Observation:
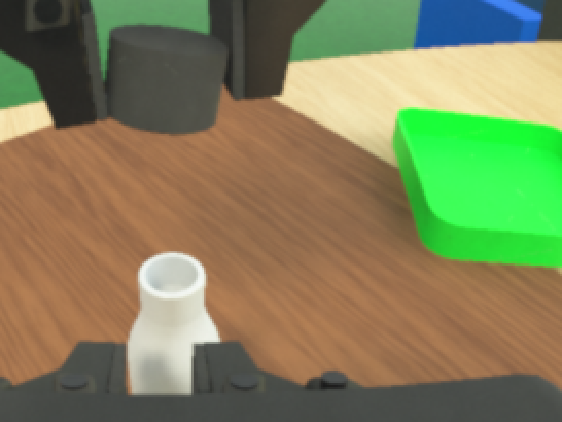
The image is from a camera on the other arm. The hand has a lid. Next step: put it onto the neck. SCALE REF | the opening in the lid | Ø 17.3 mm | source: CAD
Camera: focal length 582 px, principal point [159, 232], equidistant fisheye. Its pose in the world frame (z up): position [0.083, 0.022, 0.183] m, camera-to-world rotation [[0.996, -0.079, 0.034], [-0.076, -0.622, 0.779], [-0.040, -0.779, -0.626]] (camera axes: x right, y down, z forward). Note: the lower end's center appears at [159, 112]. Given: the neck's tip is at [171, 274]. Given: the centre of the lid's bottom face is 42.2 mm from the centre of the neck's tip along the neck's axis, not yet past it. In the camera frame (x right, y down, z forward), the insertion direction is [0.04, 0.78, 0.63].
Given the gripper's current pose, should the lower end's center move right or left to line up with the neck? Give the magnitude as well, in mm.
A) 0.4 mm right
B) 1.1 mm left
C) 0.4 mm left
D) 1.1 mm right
D
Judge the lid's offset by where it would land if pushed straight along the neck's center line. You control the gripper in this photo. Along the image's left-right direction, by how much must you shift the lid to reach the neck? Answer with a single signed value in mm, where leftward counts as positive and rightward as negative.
-1.1 mm
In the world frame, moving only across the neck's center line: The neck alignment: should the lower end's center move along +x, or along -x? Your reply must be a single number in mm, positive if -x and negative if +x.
-1.2
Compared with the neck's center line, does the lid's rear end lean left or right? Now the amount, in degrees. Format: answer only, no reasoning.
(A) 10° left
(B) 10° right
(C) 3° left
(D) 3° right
B
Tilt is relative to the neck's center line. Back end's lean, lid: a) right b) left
a
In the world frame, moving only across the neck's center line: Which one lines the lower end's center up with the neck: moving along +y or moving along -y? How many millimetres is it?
+y, 1.1 mm
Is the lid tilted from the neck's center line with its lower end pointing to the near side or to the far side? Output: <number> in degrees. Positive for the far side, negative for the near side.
-7
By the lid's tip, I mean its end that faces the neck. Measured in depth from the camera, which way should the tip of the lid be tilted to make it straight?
Away from the camera
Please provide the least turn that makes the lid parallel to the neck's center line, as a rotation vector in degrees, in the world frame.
[6, -10, 0]
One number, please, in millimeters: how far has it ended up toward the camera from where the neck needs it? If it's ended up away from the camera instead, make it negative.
+1.2 mm
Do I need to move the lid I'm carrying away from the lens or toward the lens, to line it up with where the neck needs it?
I need to move it away from the lens.
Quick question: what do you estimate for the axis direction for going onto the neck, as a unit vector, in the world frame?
[0.00, 0.00, -1.00]
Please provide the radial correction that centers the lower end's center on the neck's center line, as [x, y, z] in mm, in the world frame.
[1.2, 1.1, 0.0]
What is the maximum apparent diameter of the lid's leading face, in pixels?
115 px
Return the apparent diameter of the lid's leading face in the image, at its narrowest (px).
39 px
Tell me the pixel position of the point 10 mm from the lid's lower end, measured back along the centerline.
[166, 61]
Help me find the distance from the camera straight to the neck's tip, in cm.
13.5 cm
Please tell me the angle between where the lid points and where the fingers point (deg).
14°
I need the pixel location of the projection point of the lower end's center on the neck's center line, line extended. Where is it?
[165, 109]
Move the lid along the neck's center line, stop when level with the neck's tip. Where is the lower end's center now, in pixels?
[166, 278]
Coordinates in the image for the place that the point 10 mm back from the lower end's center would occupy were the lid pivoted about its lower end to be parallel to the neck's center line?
[157, 63]
